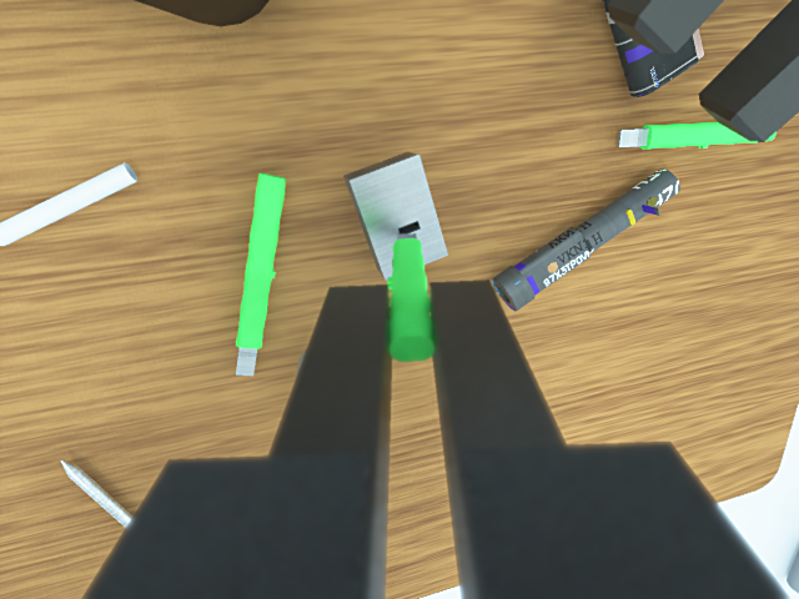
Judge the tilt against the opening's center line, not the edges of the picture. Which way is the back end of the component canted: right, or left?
It's canted left.
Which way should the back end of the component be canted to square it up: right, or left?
It should be canted right.
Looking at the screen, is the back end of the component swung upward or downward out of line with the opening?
downward
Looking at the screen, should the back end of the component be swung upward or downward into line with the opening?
upward
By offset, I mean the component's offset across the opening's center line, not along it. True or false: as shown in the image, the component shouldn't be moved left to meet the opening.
True
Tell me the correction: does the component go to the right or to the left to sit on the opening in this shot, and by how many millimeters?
To the right, 1.7 millimeters
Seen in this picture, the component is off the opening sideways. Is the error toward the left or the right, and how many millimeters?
Toward the left, 1.7 mm
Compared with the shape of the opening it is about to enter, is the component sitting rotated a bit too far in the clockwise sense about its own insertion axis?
Yes
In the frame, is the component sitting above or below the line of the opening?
Below
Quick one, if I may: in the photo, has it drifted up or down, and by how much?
Down, 1.8 mm
